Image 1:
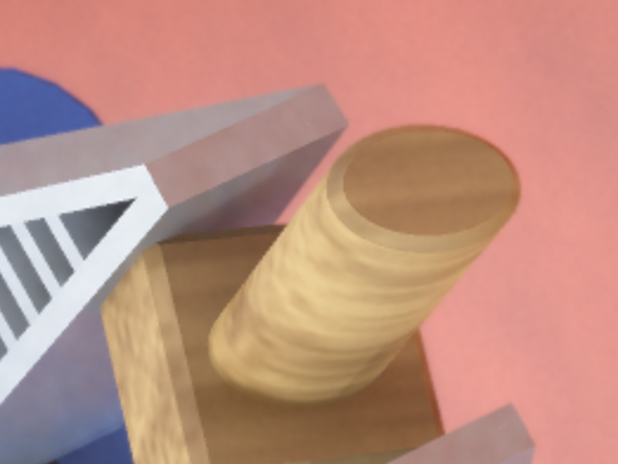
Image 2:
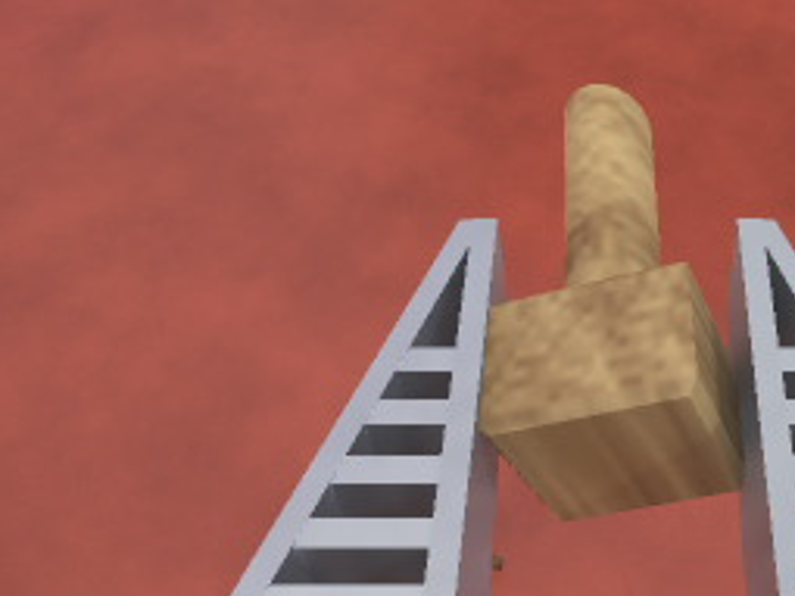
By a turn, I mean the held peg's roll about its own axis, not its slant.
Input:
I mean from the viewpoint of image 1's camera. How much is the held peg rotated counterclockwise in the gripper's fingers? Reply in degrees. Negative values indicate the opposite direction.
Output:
-18
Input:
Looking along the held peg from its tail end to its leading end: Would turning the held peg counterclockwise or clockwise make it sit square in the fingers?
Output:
Clockwise
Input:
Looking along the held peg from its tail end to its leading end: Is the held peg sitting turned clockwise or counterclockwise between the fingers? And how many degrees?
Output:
Counterclockwise, 18°
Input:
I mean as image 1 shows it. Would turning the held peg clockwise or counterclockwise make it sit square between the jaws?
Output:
Counterclockwise
